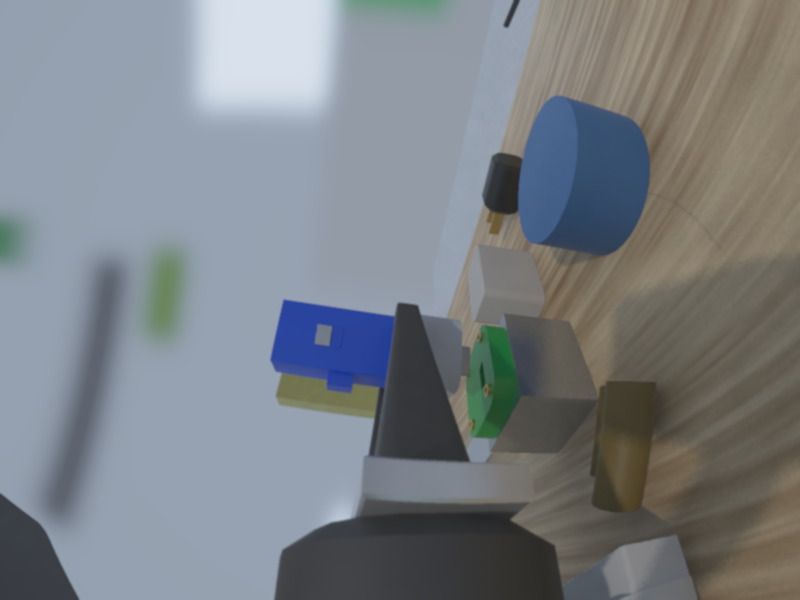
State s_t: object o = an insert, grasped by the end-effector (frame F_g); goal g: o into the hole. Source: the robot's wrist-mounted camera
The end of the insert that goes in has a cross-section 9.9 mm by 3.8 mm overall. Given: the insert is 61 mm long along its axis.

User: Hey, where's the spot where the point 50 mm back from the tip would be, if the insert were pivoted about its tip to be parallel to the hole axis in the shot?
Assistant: [313, 344]
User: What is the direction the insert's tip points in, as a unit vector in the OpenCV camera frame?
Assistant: [0.98, 0.15, 0.12]
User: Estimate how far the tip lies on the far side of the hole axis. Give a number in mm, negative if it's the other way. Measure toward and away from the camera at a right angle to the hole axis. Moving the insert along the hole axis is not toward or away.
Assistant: -5
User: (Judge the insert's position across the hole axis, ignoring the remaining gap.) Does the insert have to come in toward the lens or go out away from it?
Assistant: out
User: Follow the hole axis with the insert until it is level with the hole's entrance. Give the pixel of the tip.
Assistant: [487, 364]
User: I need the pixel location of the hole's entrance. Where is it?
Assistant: [482, 375]
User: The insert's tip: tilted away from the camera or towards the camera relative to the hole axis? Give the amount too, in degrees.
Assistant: away, 5°
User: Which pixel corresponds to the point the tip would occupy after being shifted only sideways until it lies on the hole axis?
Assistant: [463, 374]
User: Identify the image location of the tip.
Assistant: [468, 362]
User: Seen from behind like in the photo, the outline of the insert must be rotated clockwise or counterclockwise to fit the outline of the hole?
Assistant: counterclockwise
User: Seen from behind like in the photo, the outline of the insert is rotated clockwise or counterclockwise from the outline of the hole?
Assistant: clockwise
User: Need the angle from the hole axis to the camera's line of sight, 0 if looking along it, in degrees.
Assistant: 75°
